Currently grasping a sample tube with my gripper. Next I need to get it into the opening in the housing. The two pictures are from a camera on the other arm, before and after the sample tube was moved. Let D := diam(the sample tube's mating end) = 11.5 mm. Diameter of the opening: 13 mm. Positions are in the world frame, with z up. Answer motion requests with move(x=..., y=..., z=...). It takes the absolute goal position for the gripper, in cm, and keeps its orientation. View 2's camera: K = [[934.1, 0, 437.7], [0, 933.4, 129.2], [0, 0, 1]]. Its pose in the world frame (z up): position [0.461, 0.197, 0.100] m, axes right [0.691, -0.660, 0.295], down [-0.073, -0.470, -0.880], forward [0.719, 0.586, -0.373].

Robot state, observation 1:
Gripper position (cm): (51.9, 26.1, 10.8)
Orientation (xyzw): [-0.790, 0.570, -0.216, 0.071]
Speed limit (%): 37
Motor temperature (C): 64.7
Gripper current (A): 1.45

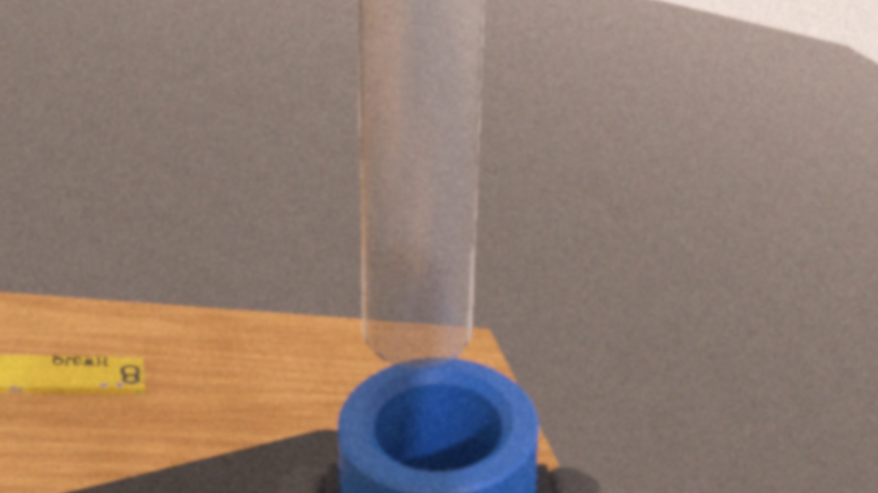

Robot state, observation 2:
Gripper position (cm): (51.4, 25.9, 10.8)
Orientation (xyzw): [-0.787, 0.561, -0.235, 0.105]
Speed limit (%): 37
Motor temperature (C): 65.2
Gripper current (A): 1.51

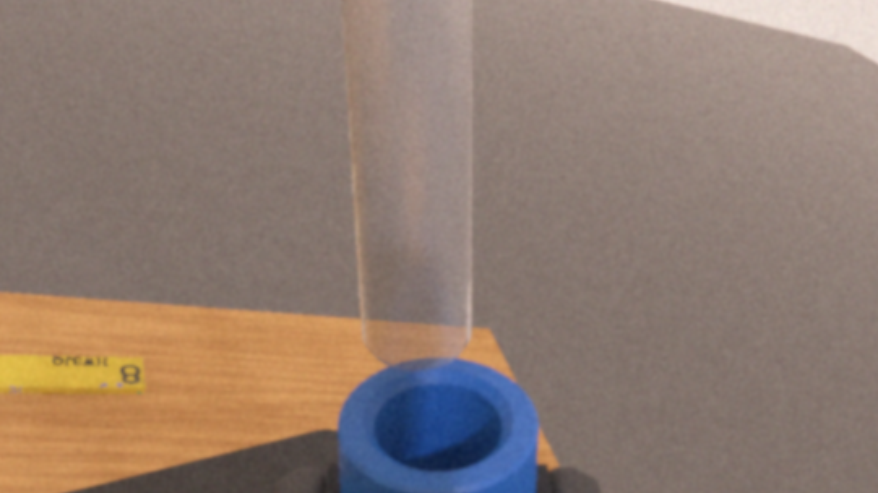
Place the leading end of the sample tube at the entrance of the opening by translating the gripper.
move(x=51.1, y=25.1, z=10.5)
